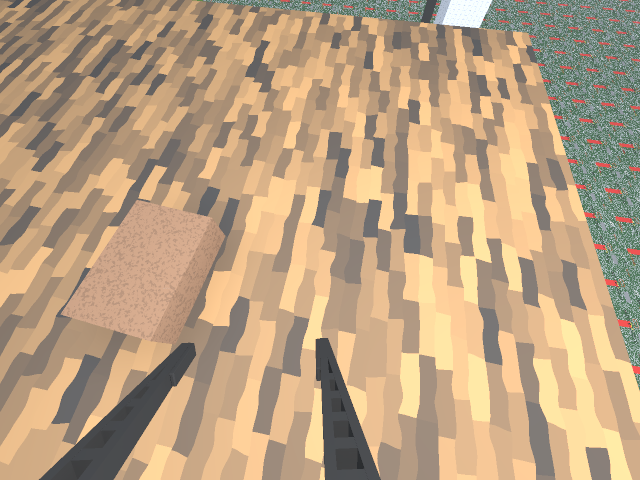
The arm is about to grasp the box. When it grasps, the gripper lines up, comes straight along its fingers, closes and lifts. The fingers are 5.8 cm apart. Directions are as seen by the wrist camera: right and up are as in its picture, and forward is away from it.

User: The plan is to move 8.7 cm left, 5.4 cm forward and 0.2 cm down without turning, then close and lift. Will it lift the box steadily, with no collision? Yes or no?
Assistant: No

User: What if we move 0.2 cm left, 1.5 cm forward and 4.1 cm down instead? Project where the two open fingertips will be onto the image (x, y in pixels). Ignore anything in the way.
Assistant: [205, 411] and [312, 407]
